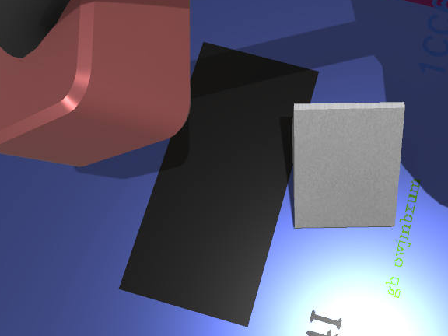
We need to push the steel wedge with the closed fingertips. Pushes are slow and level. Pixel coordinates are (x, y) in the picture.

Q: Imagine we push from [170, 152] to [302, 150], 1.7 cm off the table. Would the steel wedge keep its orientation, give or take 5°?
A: Yes.
